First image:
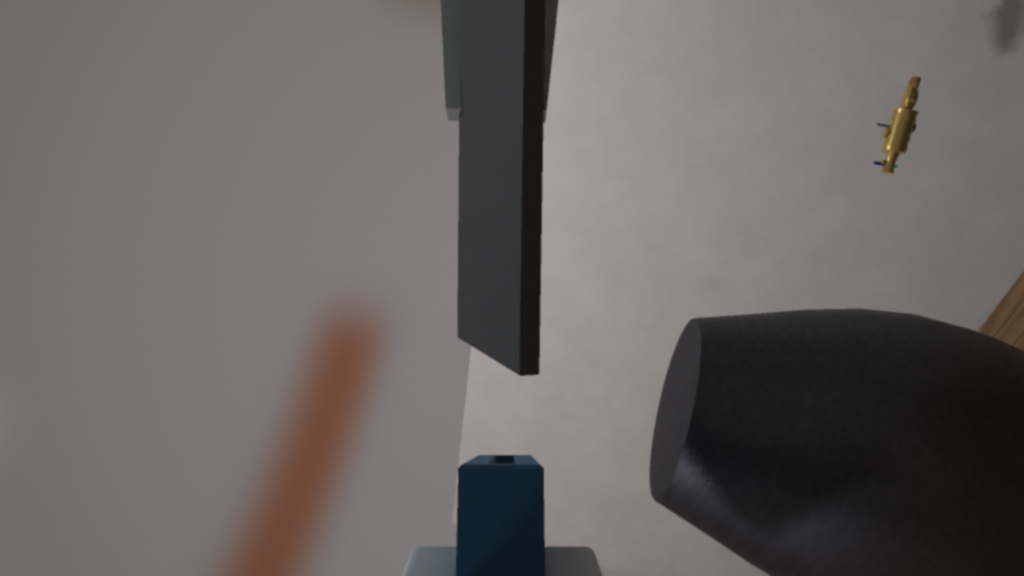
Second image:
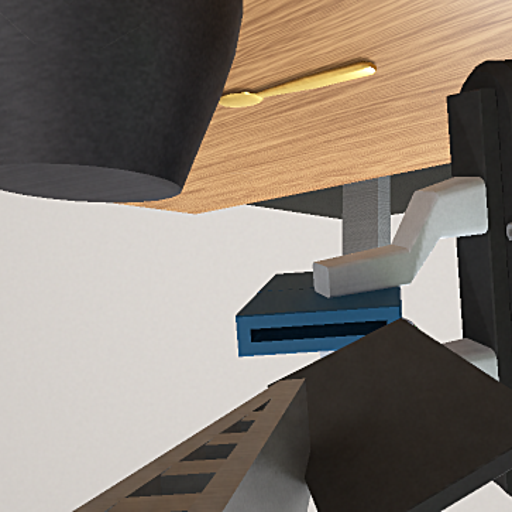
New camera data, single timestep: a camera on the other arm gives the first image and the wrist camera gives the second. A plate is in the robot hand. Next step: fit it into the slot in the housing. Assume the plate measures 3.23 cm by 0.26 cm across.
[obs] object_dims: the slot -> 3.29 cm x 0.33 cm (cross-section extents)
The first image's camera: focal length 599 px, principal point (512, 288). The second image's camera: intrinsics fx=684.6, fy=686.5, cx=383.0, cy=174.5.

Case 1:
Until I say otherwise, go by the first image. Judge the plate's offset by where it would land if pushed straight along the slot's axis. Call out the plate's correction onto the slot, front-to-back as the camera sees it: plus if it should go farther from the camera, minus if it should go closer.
+5.7 mm
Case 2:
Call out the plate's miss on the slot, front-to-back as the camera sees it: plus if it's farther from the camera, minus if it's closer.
-5.7 mm
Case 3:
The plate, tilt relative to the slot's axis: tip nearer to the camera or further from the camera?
further
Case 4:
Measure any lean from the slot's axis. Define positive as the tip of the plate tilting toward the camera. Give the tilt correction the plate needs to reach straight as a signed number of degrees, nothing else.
18
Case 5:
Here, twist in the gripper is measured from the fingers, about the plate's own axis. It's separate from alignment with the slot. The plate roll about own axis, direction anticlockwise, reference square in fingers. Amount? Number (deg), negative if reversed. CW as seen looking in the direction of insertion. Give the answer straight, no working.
19
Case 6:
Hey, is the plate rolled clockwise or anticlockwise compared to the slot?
anticlockwise
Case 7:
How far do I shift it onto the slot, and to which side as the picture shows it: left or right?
1.9 mm to the right
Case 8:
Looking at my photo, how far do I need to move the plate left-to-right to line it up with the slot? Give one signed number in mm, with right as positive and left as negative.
+1.9 mm
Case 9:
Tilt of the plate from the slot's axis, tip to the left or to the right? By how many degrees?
0°
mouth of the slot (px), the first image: (503, 458)
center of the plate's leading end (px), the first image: (491, 353)
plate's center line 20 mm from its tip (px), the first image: (492, 216)
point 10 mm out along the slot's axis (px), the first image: (503, 391)
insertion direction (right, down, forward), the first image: [0.00, 0.97, -0.24]
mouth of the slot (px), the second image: (319, 331)
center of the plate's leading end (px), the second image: (338, 355)
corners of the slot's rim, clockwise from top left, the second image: (250, 329), (387, 319), (388, 333), (251, 342)
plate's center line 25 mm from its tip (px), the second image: (368, 390)
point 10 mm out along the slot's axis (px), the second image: (314, 343)
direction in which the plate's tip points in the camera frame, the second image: [-0.28, 0.00, 0.96]
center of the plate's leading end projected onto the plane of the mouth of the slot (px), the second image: (343, 336)
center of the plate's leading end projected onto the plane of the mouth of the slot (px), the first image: (490, 460)
